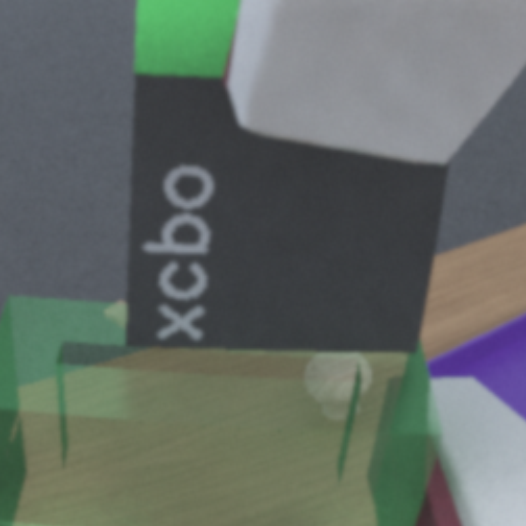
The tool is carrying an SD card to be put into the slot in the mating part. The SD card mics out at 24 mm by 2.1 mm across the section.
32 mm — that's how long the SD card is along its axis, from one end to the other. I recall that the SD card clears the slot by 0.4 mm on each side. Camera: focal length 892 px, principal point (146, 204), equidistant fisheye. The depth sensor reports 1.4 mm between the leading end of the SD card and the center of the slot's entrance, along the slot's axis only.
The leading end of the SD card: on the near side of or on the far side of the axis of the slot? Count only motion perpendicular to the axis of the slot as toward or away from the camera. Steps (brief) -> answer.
Leading end at (273, 346), slot at (209, 362)
Gap along the axis ≈ 1.4 mm
Pushed straight in, it lands at (271, 359)
Its miss has a component of 8.6 px to the far side
Scale that way ≈ 7.79 px/mm
Offset = 8.6 / 7.79 = 1.1 mm
=> Far side
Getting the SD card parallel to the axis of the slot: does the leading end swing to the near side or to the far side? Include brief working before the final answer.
If it were straight, the SD card would be seen about 51° from end-on
It's seen about 62° from end-on
Its back end leans 62 - 51 = 11° to the far side, so its leading end points to the near side
=> Far side
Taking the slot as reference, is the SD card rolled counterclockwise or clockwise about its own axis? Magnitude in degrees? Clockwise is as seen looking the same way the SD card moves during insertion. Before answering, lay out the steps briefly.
Across its leading end, its midline runs from (125, 341) to (413, 348)
Matched to the slot, that would run from (126, 335) to (416, 354)
So it's rolled about 5° counterclockwise
=> 5° counterclockwise
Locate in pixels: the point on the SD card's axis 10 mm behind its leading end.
(285, 232)
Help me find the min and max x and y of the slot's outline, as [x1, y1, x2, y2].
[55, 340, 362, 381]
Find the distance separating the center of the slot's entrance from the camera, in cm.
7.3 cm
